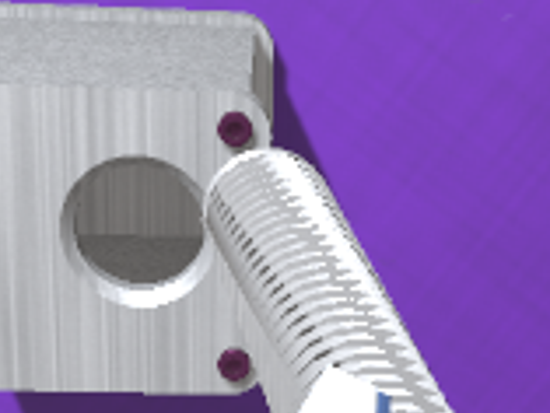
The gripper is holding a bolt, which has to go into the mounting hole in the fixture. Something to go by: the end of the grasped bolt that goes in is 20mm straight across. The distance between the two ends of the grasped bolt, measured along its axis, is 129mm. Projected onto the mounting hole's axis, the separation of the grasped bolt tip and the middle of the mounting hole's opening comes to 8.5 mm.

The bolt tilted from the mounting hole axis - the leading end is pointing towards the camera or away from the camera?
towards
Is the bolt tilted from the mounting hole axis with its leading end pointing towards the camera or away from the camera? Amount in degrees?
4 degrees towards
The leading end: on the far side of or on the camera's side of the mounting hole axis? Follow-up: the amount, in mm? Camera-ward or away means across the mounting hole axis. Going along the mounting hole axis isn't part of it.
10.2 mm to the camera's side
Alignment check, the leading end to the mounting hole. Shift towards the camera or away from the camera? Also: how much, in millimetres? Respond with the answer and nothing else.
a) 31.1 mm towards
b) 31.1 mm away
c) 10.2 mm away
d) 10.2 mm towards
c
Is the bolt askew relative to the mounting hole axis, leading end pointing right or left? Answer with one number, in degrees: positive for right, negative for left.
-11
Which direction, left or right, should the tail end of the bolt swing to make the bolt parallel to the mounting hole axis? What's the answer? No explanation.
left
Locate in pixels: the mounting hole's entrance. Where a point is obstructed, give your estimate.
[138, 232]
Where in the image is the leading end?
[264, 206]
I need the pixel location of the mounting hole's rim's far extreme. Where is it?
[129, 293]
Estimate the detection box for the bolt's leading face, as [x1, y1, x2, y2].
[206, 151, 322, 260]
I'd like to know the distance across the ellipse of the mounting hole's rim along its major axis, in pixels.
134
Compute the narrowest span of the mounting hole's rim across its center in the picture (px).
124
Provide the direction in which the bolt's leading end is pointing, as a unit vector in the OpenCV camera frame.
[-0.26, -0.48, 0.84]
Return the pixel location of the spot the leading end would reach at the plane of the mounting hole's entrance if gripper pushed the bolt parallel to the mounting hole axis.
[265, 192]
